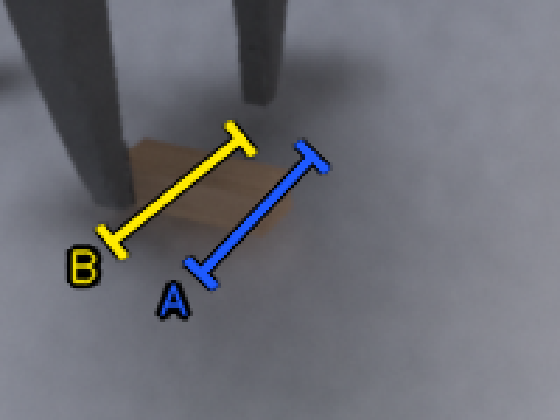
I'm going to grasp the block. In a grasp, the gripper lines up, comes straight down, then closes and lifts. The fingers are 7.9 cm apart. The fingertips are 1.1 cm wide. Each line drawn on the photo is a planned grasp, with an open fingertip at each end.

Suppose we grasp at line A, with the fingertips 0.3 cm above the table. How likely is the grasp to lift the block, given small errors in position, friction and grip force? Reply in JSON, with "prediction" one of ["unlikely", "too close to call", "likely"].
{"prediction": "likely"}
